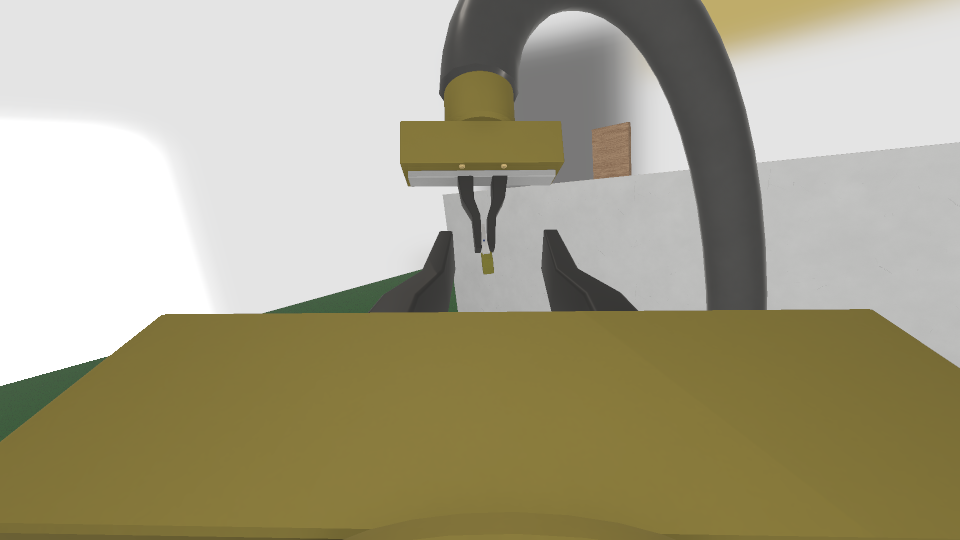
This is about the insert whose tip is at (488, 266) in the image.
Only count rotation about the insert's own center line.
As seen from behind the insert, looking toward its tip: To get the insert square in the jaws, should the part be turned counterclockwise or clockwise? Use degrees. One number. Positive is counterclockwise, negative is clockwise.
6
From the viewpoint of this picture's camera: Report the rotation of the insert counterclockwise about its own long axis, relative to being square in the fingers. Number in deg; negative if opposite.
6
